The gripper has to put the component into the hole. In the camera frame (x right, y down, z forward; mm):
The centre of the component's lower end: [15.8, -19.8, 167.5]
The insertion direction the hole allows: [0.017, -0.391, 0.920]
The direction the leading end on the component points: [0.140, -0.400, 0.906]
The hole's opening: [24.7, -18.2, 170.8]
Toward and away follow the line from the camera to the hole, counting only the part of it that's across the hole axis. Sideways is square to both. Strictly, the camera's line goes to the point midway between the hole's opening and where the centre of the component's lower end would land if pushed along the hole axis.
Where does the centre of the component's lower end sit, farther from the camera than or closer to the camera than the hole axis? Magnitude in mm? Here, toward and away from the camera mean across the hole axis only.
Closer, 6 mm

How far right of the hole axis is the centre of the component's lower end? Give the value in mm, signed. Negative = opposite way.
-7

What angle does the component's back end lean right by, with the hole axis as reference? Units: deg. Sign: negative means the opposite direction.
-7
